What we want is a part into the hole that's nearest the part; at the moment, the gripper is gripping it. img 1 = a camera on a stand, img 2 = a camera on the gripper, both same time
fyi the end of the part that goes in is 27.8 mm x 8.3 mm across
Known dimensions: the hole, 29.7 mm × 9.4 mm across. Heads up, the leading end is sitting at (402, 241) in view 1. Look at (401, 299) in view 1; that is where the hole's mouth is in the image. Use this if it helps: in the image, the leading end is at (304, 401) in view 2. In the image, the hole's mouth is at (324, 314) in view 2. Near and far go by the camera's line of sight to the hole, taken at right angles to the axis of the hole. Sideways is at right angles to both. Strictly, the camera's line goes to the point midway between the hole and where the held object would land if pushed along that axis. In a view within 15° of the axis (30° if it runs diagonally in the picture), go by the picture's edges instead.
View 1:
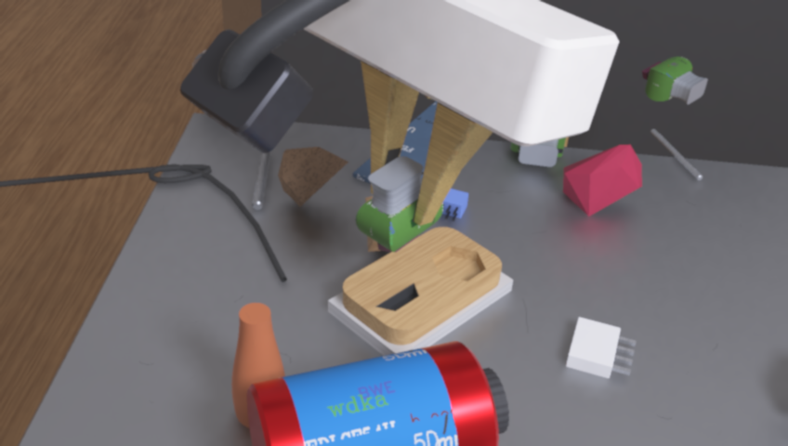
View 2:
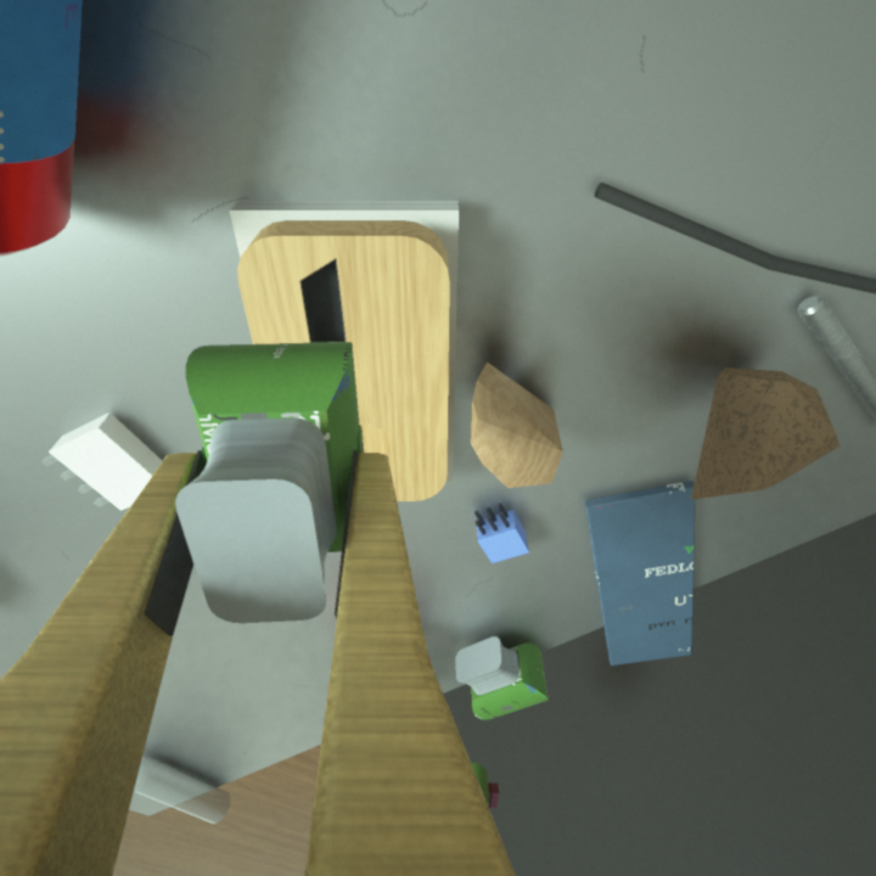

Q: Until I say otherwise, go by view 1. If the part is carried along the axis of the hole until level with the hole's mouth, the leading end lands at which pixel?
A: (398, 296)
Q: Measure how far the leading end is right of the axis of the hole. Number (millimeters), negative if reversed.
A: -1.8
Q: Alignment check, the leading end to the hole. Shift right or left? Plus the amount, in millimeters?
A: right, 1.8 mm
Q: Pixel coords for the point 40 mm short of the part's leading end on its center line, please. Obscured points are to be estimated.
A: (396, 182)
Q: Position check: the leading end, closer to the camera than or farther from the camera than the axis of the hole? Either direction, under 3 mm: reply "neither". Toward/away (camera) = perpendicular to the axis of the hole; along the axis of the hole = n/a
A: neither
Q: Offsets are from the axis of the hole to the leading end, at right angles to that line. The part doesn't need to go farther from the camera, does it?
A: No, it doesn't.
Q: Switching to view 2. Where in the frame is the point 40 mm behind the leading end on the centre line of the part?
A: (265, 527)
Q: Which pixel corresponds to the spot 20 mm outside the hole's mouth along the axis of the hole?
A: (310, 352)
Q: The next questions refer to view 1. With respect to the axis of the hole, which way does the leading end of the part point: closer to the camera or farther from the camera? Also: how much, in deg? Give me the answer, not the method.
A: farther, 3°
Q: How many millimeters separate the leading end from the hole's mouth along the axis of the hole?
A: 40.6 mm
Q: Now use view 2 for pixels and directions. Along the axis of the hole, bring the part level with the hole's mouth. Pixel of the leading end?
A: (333, 314)
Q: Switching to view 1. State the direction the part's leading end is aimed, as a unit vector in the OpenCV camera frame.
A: [0.07, 0.76, 0.64]
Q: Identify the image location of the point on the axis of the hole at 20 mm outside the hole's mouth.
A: (403, 272)
